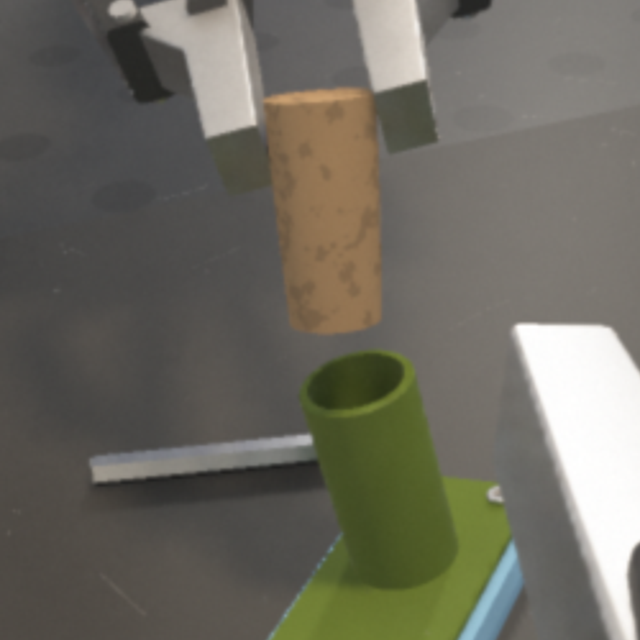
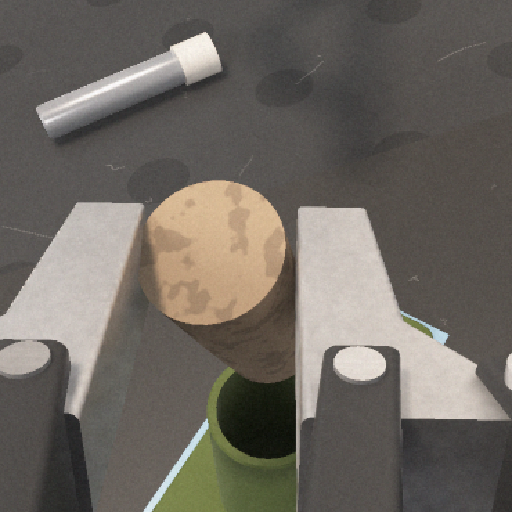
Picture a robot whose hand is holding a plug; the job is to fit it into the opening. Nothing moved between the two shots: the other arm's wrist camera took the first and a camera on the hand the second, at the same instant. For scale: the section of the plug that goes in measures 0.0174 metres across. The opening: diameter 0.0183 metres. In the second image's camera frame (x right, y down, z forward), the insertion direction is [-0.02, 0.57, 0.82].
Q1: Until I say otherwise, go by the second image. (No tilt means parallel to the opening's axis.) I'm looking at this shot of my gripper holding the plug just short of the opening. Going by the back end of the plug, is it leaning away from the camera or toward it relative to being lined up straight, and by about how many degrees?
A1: Toward the camera, 12°
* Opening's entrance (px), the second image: (268, 407)
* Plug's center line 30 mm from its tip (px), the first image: (323, 144)

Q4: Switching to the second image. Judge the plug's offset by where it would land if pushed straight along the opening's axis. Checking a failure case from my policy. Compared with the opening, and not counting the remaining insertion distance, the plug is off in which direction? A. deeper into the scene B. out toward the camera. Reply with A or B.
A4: A
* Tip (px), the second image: (268, 334)
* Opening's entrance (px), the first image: (355, 380)
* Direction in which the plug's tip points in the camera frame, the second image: [0.16, 0.38, 0.91]
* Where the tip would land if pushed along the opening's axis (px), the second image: (269, 377)
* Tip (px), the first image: (335, 320)
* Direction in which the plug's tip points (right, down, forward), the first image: [0.08, 0.95, 0.30]

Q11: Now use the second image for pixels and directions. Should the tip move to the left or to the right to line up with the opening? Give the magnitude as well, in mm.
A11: 0 mm

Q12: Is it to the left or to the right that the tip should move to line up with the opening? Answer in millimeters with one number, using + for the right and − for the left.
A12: 0
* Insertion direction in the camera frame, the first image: [0.27, 0.83, 0.48]
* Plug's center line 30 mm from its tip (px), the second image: (225, 272)
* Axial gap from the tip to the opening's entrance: 16 mm
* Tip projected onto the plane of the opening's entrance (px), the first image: (358, 397)

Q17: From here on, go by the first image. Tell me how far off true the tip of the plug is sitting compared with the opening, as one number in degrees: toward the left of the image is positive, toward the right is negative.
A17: 11°

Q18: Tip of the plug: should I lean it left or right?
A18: Right.
